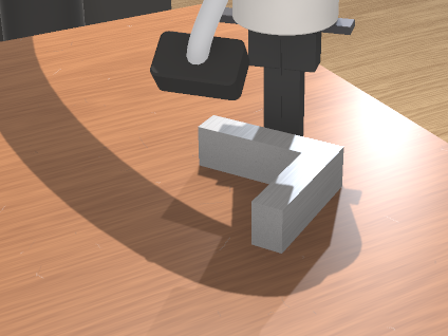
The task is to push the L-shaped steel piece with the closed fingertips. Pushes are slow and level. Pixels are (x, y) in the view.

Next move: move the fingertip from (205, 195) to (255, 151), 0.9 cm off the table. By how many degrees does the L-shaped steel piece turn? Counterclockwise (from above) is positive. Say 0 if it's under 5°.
-26
